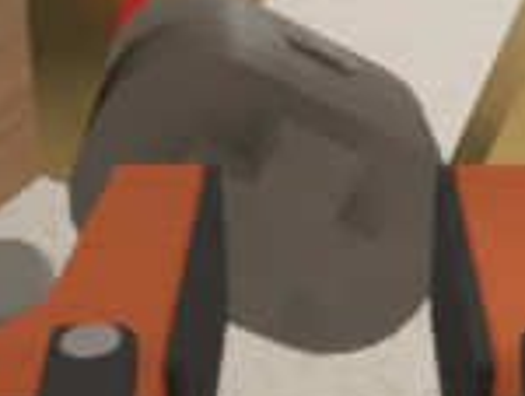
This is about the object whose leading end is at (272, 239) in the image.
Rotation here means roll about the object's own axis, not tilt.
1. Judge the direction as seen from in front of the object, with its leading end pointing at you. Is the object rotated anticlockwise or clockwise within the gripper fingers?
Clockwise
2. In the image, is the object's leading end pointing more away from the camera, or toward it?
Toward
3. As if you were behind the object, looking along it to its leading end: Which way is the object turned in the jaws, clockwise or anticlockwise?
Anticlockwise
